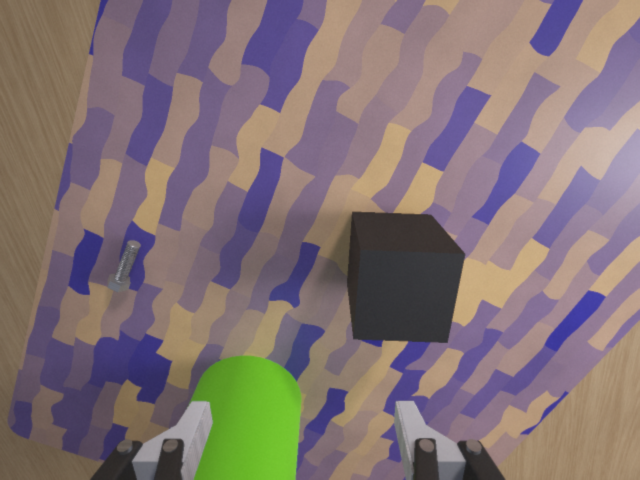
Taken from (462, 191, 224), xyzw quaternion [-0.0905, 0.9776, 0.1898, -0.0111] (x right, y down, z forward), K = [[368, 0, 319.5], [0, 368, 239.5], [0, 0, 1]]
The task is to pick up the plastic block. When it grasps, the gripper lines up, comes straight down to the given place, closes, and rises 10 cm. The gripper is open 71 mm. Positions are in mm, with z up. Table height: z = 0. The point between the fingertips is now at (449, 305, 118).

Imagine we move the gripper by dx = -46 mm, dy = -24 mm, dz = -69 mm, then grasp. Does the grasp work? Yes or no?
Yes
